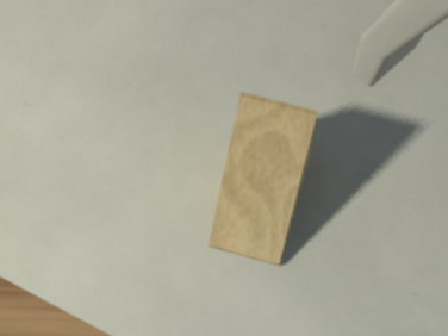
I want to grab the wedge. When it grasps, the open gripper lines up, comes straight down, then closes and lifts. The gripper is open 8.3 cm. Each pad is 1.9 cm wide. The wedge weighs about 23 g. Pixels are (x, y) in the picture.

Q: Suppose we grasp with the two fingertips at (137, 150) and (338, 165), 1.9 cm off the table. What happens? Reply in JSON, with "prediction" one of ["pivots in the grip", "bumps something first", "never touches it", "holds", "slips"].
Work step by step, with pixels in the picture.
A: Way in: clear.
The fingers overlap it by 2.6 cm from their tips.
Width at the pads: 3.0 cm
Once gripped, the pads press on it head-on.
Weight: about 23 g
Center of mass: (265, 173), 0.6 cm horizontally from the middle of where it's gripped
The pads can hold that.
Answer: {"prediction": "holds"}
